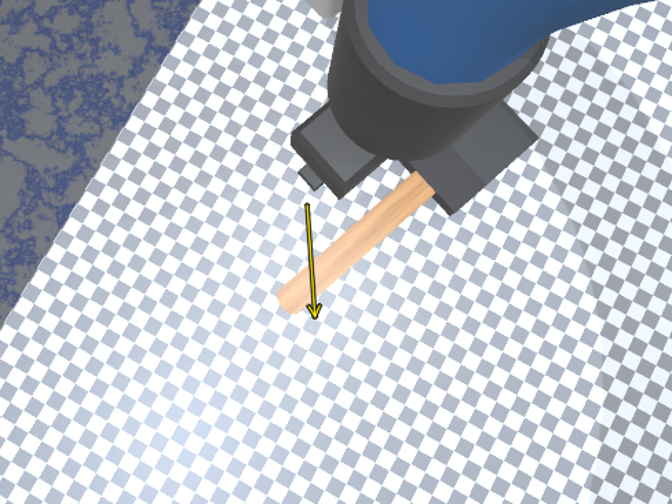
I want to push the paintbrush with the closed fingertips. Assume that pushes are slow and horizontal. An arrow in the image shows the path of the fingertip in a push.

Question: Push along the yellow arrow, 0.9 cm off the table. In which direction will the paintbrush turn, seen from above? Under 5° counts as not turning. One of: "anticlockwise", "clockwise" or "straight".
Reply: anticlockwise
